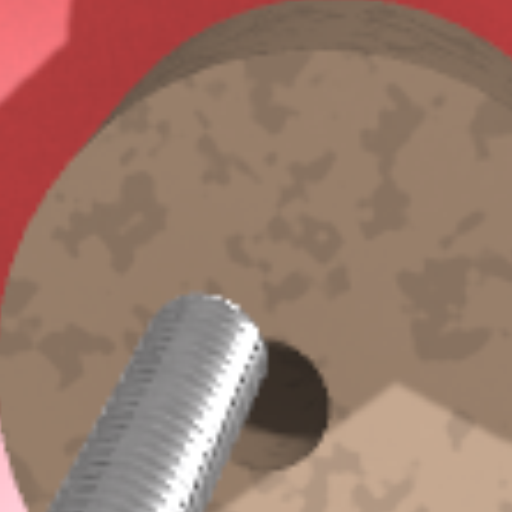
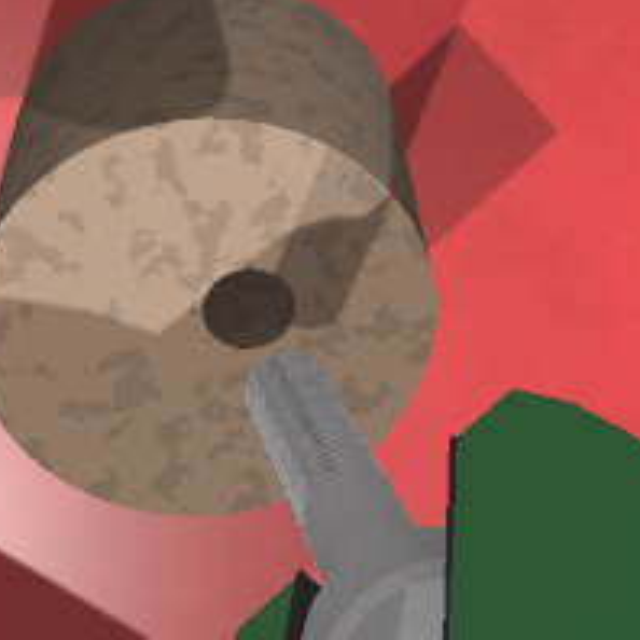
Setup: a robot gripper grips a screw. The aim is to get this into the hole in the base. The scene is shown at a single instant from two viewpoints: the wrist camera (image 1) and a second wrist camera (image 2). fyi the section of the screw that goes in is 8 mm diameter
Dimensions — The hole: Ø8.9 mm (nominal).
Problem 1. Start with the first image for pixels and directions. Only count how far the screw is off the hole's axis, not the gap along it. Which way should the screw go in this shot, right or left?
It should go right.

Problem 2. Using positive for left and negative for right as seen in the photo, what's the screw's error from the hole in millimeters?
+4.4 mm

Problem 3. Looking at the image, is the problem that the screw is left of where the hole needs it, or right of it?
It's left of it.

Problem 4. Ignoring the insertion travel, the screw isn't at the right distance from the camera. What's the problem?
It's too close to the camera.

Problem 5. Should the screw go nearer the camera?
No

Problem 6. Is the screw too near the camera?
Yes

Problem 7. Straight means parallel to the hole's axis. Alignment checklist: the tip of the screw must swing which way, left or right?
left

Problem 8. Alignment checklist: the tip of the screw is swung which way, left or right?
right

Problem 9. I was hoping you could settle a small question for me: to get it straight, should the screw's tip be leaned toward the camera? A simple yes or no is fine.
No

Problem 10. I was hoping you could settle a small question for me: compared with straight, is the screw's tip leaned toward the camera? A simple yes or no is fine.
Yes
